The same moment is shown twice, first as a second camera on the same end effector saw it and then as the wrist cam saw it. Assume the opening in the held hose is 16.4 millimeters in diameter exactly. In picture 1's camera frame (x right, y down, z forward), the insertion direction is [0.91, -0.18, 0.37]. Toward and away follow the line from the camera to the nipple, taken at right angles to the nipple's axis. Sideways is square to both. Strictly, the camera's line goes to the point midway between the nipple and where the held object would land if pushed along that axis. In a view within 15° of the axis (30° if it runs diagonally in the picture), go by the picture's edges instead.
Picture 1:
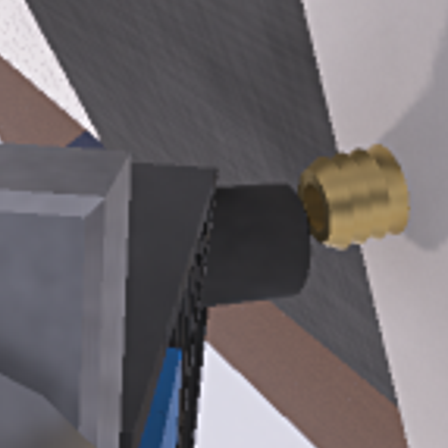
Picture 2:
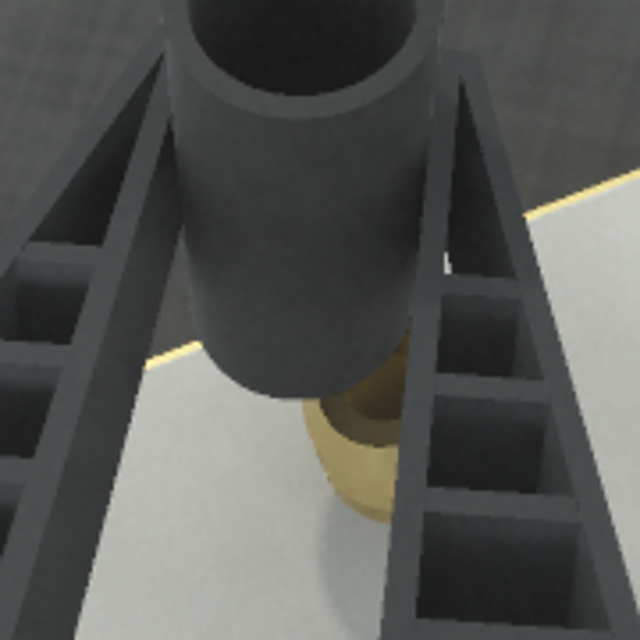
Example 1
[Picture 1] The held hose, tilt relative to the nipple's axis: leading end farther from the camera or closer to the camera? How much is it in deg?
farther, 4.1 degrees
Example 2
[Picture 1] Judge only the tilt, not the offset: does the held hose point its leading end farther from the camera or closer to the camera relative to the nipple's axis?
farther
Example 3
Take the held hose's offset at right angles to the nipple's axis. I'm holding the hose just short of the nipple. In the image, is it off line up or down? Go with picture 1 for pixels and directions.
down
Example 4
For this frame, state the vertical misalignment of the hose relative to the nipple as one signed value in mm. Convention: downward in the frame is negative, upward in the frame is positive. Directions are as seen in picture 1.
-4 mm
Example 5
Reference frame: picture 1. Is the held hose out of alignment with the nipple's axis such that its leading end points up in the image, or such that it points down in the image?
down
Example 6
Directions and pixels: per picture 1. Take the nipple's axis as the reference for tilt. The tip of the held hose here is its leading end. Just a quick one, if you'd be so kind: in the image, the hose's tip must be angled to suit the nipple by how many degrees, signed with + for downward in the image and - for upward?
-8.4°
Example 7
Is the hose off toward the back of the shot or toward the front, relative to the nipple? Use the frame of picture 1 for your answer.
Toward the back
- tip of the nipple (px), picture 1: (314, 206)
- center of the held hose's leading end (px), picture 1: (286, 239)
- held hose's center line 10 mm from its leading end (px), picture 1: (233, 244)
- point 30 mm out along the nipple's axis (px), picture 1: (139, 250)
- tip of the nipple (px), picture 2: (387, 375)
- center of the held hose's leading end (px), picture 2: (303, 290)
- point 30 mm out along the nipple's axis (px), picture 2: (335, 216)
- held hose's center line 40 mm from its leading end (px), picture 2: (304, 59)
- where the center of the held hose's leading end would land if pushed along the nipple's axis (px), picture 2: (308, 303)
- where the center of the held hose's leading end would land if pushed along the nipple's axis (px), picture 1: (300, 235)
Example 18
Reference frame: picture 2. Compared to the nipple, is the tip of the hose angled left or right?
Left.
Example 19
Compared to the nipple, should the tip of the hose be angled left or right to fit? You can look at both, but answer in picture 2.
Right.
